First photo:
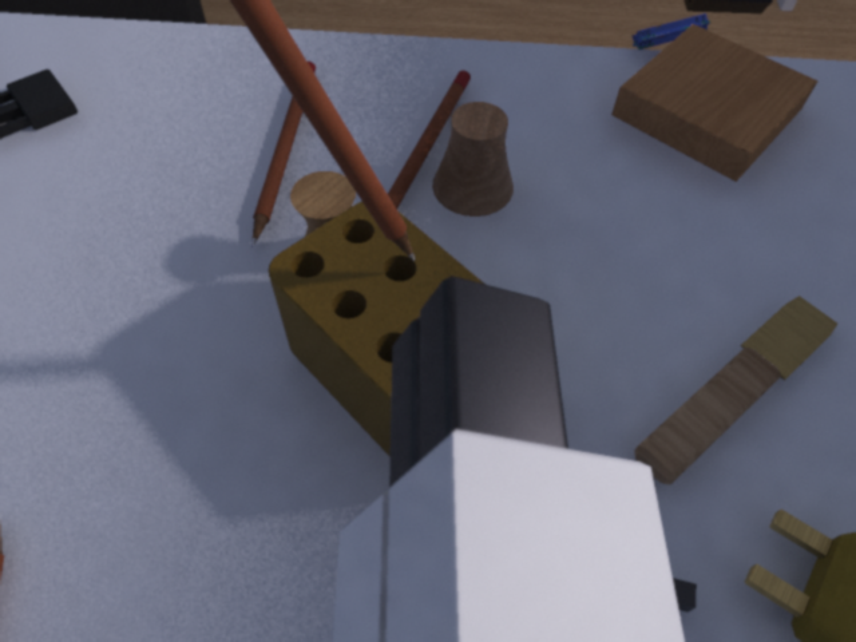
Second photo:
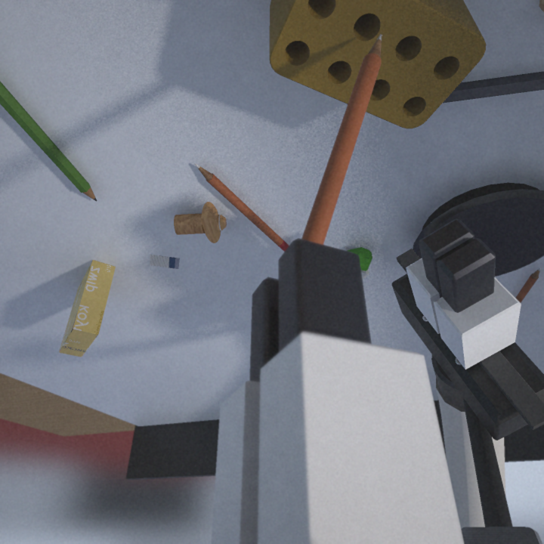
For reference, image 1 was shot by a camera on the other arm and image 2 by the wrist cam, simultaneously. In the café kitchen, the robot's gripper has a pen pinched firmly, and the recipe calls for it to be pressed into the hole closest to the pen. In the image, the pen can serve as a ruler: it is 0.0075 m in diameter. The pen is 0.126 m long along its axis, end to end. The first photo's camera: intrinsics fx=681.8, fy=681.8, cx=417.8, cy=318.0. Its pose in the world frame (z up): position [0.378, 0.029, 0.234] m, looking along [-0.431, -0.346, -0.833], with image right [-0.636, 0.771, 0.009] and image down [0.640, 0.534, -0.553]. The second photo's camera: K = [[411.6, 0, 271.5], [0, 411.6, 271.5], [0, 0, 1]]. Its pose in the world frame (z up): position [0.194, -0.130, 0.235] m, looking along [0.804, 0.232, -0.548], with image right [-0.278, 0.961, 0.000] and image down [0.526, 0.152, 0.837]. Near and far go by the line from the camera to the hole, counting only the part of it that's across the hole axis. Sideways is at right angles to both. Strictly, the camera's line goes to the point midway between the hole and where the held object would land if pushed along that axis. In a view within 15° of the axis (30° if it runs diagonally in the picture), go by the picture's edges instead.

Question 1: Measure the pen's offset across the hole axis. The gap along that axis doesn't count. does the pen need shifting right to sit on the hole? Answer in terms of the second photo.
no

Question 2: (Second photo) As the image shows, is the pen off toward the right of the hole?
Yes

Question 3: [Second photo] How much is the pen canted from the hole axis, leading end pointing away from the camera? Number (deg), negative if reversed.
-1

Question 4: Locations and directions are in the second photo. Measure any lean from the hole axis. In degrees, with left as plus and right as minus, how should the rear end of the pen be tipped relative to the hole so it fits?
-21°

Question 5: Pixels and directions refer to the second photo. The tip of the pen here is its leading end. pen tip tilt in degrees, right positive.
21
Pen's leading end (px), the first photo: [413, 259]
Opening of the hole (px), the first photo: [400, 268]
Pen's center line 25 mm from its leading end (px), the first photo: [384, 213]
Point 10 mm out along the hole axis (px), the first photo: [399, 249]
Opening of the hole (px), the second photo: [366, 27]
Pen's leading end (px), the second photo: [380, 35]
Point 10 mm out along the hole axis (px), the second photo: [369, 39]
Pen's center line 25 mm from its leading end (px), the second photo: [367, 76]
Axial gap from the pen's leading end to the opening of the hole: 6.9 mm
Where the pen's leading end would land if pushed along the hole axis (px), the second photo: [378, 26]
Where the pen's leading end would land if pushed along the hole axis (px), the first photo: [413, 272]
